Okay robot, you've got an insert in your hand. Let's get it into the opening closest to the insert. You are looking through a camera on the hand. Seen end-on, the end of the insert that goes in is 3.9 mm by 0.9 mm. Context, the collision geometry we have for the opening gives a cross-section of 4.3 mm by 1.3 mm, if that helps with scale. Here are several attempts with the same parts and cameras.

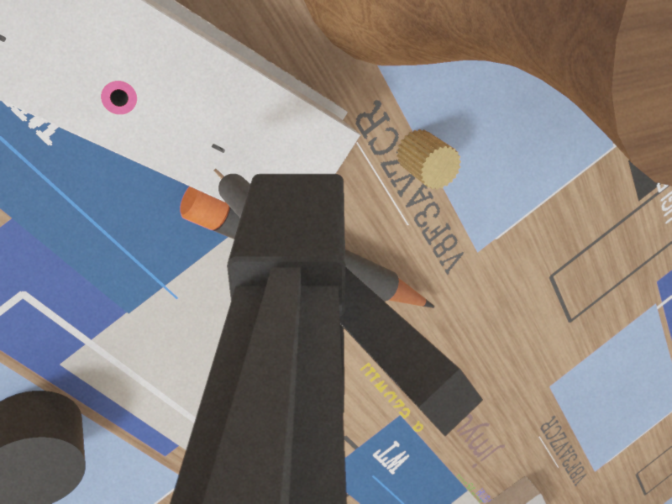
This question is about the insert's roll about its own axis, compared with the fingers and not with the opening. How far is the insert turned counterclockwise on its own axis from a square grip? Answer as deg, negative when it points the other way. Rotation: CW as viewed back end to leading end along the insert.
32
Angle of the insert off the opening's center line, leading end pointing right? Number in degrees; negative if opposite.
-4
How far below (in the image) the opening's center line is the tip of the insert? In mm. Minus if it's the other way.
-1.0
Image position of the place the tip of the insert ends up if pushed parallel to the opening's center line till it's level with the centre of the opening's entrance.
[202, 147]

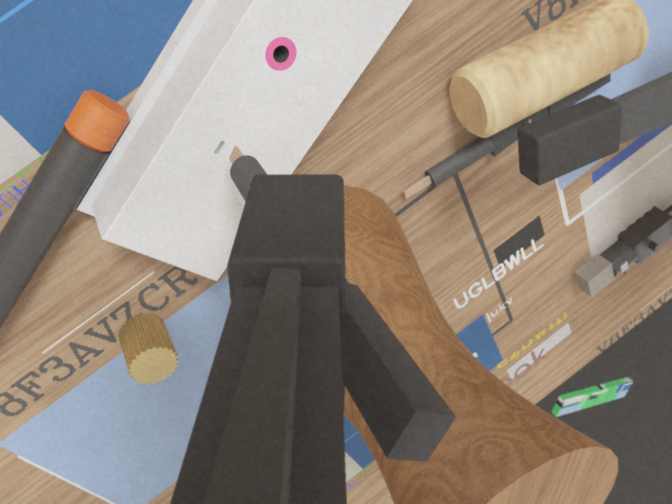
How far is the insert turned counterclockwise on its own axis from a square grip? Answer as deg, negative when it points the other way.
-29
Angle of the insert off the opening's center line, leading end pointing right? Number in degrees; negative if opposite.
5
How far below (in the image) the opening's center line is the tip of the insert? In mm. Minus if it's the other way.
-3.5
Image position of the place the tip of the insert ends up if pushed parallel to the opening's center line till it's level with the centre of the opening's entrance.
[219, 135]

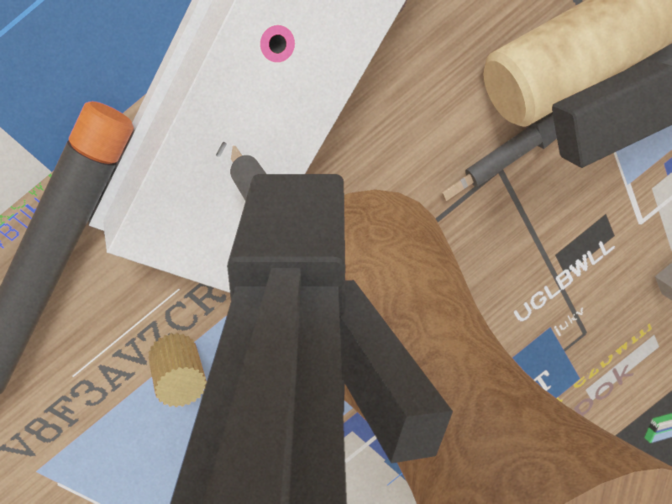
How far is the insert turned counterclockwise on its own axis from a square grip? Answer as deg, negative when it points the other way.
-13
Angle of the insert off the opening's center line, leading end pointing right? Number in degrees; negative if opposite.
-1
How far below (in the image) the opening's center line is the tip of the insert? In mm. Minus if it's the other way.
0.4
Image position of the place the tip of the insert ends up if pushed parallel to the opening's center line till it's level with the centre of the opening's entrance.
[231, 149]

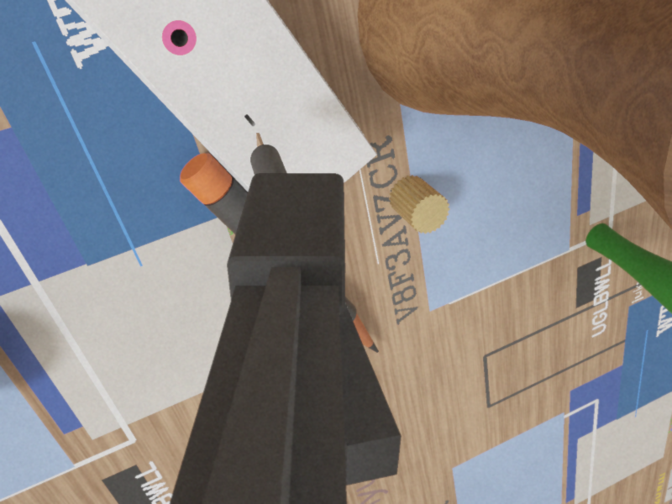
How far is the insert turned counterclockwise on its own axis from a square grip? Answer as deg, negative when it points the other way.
0
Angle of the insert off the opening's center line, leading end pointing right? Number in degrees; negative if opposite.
7
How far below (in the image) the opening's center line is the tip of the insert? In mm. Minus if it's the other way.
-3.0
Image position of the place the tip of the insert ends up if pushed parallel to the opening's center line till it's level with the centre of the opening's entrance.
[236, 111]
